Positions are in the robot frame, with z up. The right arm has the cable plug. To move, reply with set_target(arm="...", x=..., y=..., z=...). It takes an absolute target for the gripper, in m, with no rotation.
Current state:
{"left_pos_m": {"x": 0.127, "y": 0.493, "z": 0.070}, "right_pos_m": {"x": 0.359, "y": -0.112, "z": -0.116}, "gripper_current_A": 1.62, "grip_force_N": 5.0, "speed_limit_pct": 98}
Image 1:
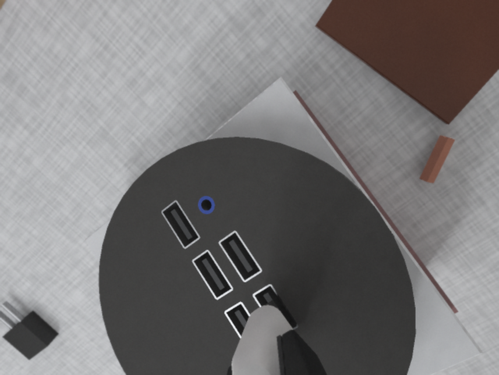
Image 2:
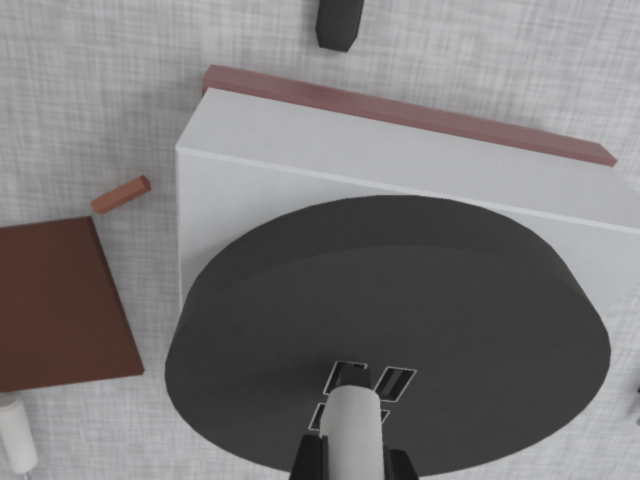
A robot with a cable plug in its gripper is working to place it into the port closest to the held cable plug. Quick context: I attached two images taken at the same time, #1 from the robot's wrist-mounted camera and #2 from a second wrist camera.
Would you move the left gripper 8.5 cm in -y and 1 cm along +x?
set_target(arm="left", x=0.137, y=0.408, z=0.070)
